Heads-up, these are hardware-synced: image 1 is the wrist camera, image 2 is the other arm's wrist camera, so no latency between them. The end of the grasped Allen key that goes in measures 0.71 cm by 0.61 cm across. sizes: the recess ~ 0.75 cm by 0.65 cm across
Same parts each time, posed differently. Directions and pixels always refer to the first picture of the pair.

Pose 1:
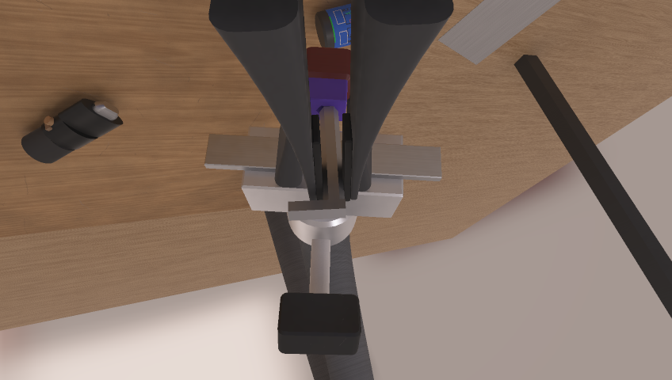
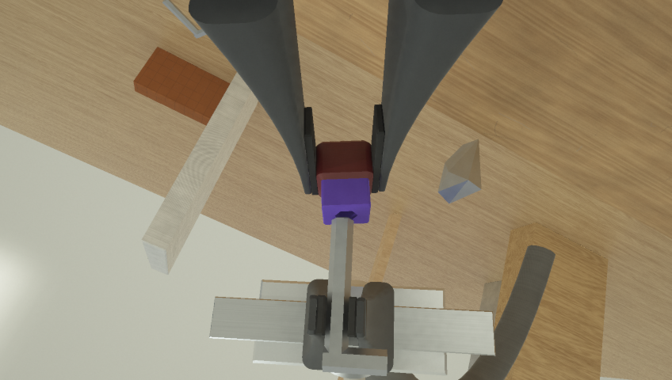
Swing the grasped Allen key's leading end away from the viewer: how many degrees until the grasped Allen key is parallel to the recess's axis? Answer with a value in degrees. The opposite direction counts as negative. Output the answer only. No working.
-9
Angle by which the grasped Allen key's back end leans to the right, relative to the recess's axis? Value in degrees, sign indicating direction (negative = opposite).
5
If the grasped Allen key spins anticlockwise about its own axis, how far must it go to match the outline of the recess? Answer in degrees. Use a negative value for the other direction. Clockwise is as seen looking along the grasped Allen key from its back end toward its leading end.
-3
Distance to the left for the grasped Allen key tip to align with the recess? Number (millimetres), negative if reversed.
1.1
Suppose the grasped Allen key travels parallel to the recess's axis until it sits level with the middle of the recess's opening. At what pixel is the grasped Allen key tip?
(328, 109)

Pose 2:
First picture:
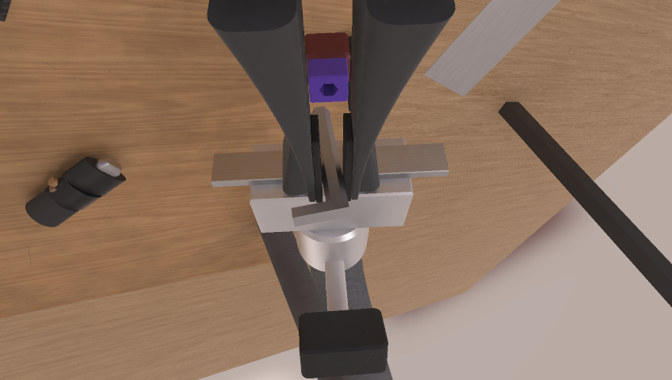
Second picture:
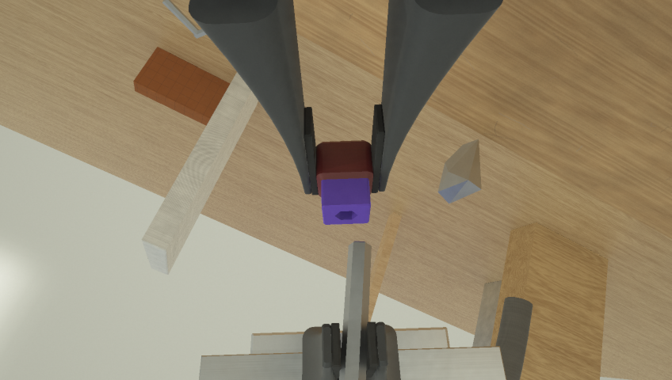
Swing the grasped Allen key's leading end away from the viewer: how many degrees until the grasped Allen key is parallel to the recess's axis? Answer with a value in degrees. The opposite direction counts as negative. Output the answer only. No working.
0
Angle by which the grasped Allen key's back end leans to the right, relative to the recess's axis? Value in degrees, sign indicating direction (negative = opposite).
6
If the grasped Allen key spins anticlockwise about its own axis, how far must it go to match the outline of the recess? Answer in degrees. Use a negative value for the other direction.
-6
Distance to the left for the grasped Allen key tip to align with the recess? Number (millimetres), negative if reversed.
-3.8
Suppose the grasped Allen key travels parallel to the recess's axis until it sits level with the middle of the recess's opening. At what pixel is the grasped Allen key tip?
(318, 91)
